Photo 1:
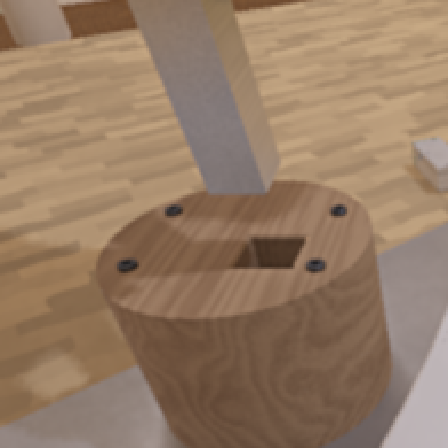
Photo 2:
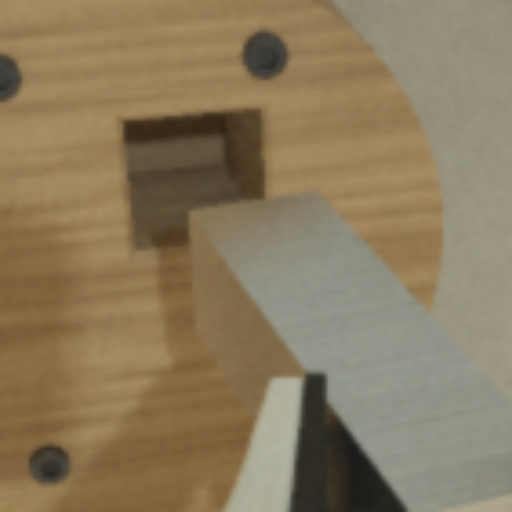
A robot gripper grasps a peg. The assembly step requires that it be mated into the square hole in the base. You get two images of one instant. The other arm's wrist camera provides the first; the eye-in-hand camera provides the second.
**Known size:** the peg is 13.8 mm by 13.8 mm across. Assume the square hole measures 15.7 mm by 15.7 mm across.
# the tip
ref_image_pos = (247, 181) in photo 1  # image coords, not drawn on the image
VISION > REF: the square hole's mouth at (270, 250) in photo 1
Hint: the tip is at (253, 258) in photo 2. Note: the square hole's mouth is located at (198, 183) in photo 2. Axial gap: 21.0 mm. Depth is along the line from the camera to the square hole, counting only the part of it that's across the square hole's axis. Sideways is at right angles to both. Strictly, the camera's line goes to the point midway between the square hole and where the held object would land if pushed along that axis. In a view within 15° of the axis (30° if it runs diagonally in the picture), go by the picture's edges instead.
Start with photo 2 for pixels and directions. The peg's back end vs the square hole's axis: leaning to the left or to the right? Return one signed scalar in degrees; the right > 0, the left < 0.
6

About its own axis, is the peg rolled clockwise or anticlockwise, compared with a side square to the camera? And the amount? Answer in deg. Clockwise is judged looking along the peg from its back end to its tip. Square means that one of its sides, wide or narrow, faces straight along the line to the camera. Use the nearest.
clockwise, 32 degrees

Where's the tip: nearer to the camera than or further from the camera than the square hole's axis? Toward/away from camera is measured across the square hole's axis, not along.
further

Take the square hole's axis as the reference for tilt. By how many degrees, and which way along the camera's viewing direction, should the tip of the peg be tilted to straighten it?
4° away from the camera

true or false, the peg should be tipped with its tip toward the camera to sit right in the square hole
false

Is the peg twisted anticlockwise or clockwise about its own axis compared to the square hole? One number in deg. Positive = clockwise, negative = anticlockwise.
0
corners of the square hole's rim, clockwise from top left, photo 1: (250, 235), (306, 235), (291, 266), (230, 266)
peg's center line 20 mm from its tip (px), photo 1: (219, 103)
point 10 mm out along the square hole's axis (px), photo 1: (260, 217)
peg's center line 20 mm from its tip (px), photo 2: (321, 346)
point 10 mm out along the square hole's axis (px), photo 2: (215, 218)
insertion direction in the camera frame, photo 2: [-0.29, -0.54, 0.79]
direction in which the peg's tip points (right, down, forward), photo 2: [-0.40, -0.54, 0.74]
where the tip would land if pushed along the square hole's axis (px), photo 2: (214, 181)
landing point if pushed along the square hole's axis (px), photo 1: (267, 254)

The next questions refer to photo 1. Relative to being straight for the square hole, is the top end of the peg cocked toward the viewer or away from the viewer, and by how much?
Toward the viewer, 6°

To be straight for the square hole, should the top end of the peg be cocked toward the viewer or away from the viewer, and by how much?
Away from the viewer, 6°
